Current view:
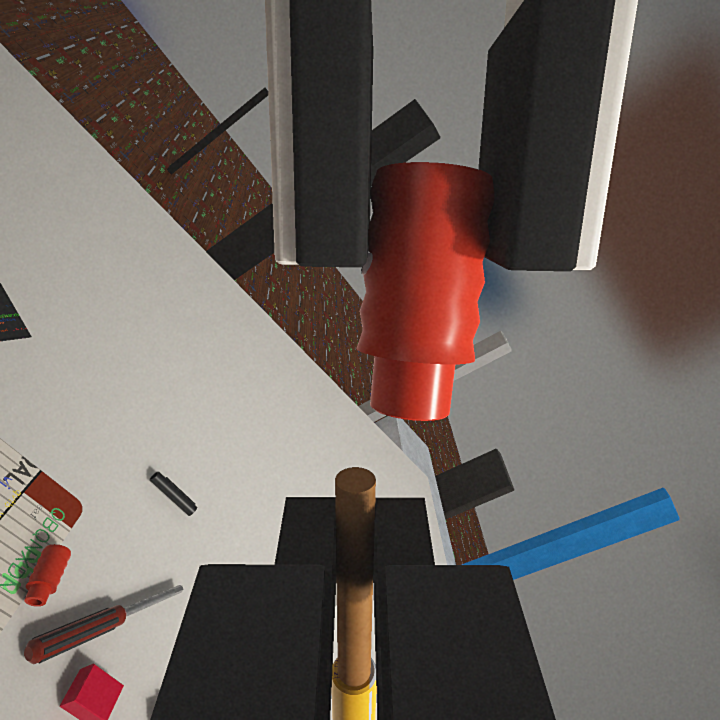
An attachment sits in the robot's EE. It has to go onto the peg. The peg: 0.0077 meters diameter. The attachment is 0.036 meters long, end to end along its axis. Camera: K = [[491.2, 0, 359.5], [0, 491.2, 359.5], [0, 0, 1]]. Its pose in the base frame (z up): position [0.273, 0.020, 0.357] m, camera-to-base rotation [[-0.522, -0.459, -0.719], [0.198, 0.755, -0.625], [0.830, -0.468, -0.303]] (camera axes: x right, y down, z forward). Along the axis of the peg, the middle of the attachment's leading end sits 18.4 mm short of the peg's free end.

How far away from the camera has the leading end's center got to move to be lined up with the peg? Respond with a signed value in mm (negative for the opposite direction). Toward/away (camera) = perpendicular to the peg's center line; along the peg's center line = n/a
+5
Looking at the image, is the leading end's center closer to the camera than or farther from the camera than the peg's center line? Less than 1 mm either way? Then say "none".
closer
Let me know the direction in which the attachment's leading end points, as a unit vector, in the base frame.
[-0.52, 0.63, -0.58]
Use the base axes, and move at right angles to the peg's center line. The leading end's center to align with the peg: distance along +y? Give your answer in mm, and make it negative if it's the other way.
-7
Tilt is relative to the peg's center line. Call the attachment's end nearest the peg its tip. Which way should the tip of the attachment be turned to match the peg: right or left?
Right
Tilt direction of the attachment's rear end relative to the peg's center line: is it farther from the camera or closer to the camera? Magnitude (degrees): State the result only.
farther, 14.8 deg
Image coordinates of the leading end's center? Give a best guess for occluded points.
[409, 409]
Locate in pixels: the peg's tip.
[355, 479]
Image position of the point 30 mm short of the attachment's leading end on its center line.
[429, 218]
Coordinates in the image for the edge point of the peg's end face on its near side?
[354, 492]
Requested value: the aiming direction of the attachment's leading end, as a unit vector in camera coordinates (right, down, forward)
[-0.08, 0.98, 0.16]
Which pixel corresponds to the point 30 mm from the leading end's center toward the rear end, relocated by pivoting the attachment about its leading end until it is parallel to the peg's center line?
[420, 218]
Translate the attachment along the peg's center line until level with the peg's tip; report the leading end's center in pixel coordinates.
[404, 500]
